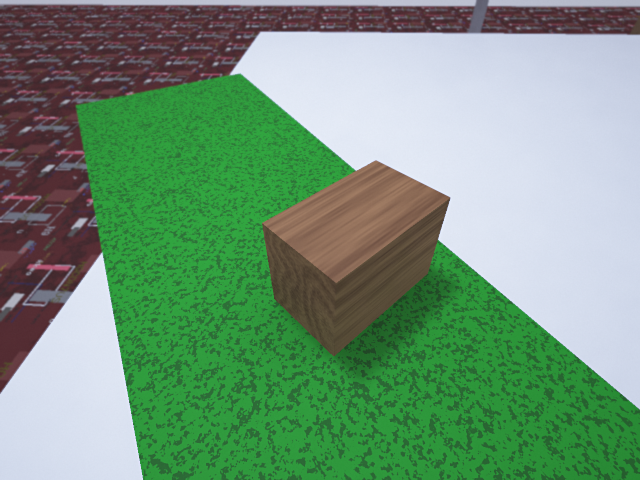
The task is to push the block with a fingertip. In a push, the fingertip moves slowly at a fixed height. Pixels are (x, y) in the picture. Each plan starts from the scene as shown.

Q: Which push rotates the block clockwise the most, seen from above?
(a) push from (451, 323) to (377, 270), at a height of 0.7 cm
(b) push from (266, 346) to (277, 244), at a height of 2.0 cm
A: (b)

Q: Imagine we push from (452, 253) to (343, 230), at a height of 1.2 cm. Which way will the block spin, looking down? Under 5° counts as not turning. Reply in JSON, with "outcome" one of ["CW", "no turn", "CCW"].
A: {"outcome": "CCW"}

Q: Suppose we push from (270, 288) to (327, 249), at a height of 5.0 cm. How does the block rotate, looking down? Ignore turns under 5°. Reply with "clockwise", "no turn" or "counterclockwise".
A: no turn
